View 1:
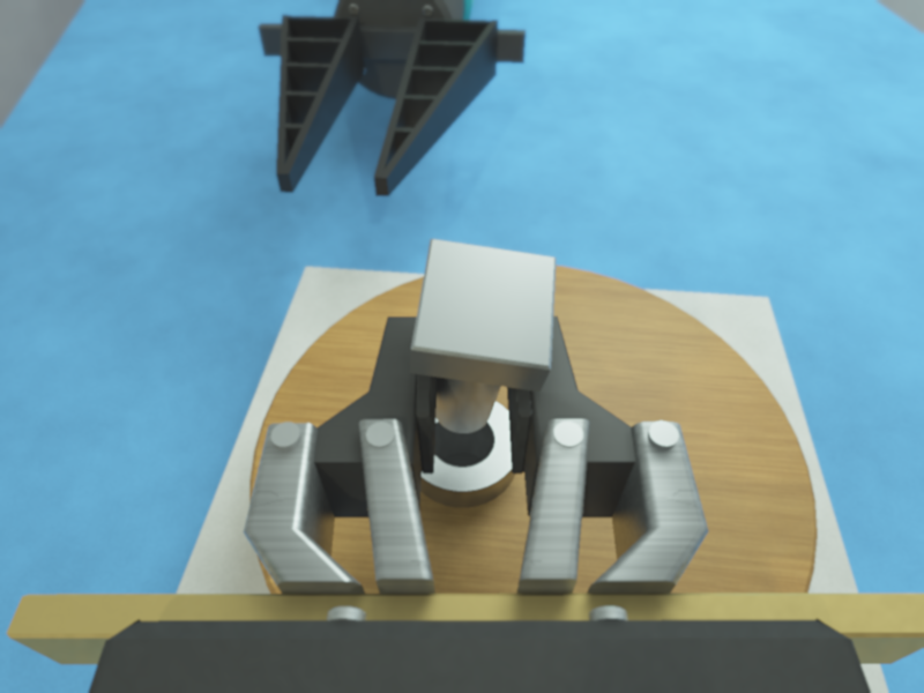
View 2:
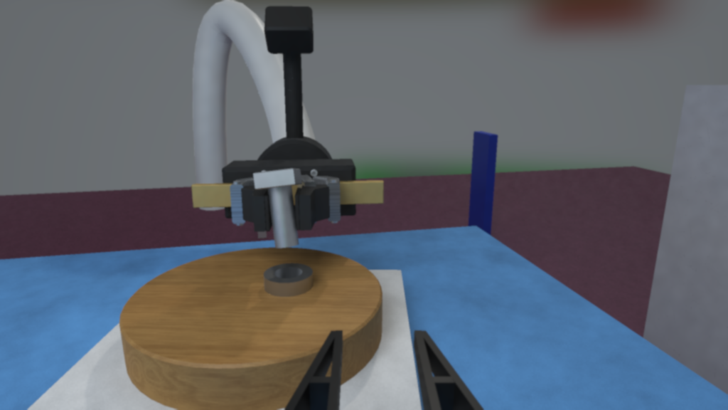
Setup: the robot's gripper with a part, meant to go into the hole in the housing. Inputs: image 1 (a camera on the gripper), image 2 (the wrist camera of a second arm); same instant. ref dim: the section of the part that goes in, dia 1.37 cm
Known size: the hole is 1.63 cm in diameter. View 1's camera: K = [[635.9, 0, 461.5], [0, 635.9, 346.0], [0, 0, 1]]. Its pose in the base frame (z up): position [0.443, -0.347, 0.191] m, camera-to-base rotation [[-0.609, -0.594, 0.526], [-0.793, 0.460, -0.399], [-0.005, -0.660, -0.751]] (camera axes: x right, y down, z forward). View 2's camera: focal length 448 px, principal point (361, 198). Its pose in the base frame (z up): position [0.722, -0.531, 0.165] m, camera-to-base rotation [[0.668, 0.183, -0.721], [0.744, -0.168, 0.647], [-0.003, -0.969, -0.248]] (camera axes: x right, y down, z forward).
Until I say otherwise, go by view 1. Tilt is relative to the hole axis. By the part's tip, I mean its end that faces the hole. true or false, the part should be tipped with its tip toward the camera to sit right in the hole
true
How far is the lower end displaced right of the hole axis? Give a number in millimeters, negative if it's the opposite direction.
0.1
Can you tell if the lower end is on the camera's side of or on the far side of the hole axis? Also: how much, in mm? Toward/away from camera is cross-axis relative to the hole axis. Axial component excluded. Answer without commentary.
1.4 mm to the camera's side
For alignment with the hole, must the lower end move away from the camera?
yes
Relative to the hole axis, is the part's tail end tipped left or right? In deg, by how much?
6° right
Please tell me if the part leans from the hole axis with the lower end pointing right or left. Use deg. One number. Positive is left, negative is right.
6
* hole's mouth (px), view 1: (462, 438)
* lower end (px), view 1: (462, 404)
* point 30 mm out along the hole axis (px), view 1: (461, 360)
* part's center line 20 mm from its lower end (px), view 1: (472, 364)
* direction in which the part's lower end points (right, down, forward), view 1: [-0.10, 0.48, 0.87]
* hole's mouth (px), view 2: (288, 272)
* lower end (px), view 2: (287, 245)
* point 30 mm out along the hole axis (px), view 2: (286, 223)
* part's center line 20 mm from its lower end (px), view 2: (282, 211)
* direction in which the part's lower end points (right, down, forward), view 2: [0.12, 0.99, 0.04]
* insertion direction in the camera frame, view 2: [0.00, 0.97, 0.25]
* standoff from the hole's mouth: 16.1 mm
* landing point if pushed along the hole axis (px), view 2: (288, 271)
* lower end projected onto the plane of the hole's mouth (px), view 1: (462, 443)
